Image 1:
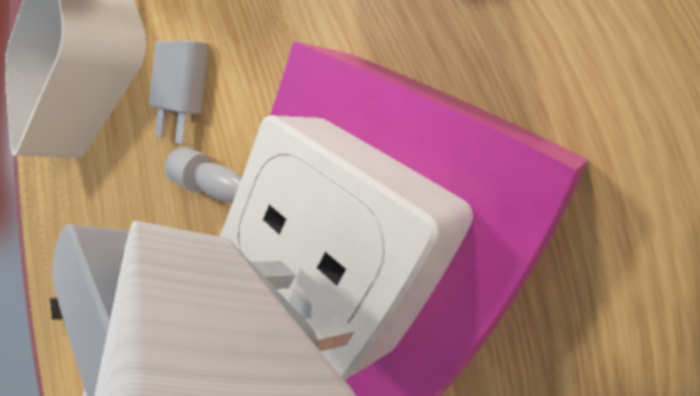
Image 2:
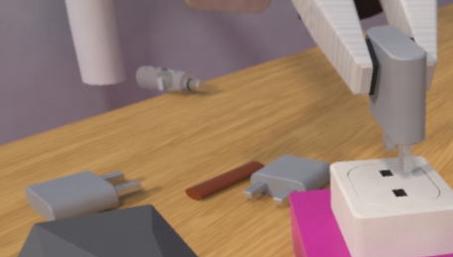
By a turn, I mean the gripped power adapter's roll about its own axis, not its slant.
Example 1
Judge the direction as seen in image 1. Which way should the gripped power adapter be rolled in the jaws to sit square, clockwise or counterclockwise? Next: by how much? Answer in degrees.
Clockwise, 5 deg
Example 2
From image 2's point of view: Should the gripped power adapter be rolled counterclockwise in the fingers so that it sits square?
No
